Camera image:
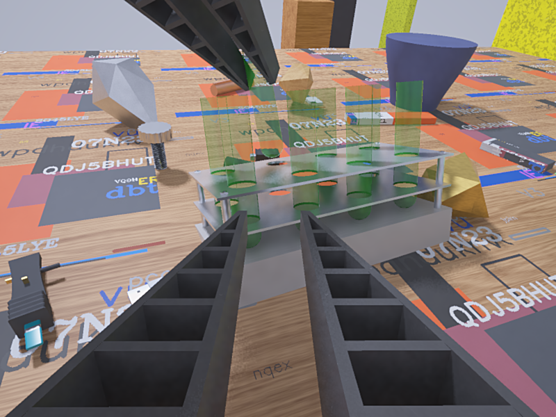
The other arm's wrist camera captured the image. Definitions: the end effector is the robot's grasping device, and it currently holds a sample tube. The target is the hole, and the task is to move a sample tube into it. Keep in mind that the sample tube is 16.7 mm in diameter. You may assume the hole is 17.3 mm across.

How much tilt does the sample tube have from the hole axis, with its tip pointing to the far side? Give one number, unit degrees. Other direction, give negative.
-4

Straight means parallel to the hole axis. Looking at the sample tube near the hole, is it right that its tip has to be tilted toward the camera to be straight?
No

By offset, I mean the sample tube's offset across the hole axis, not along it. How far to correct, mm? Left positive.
-2 mm

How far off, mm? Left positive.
2 mm

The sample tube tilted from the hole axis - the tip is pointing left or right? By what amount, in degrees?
6 degrees right

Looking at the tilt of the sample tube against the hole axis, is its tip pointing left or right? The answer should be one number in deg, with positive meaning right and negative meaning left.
6

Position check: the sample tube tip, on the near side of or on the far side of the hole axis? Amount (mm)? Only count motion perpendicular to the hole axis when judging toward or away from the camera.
Can't tell exactly from this view: probably between 6 mm to the near side and 10 mm to the far side. I'd look again from closer, or from another side.
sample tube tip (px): [273, 157]
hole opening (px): [277, 163]
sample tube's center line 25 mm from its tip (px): [267, 122]
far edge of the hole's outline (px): [277, 160]
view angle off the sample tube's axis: 84 degrees
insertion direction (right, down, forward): [0.08, 0.94, 0.32]
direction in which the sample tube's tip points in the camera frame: [0.18, 0.95, 0.25]
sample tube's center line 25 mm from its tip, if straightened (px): [271, 122]
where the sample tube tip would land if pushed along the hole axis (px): [274, 163]
